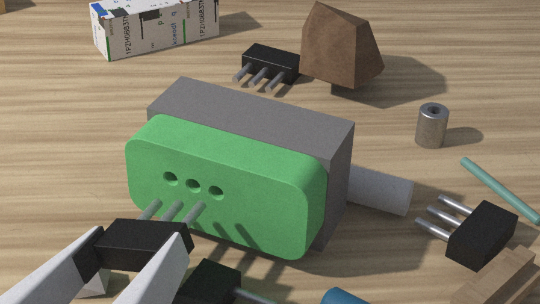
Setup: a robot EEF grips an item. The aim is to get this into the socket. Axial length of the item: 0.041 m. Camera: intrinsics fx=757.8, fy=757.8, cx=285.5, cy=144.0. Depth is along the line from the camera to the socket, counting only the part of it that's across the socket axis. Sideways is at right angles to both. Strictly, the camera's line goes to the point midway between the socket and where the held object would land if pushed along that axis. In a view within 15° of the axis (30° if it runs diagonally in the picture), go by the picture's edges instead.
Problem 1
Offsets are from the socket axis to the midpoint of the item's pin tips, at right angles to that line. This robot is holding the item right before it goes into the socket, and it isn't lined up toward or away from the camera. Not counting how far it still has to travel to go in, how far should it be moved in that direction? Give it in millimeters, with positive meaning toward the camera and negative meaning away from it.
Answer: +4 mm
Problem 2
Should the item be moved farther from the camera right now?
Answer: No
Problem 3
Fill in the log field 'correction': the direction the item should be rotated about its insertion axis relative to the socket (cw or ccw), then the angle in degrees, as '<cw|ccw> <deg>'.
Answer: cw 17
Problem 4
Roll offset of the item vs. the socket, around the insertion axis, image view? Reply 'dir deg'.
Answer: ccw 17
